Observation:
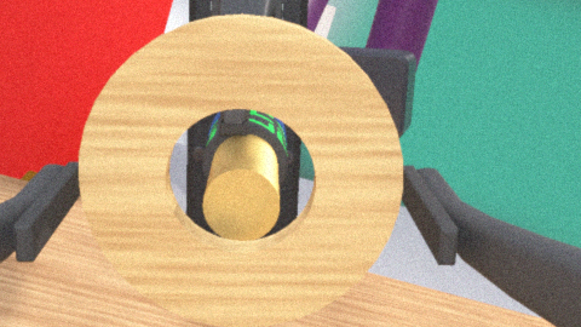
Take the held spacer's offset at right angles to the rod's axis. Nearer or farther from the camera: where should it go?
farther
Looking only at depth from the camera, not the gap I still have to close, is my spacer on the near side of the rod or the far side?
It's on the near side.
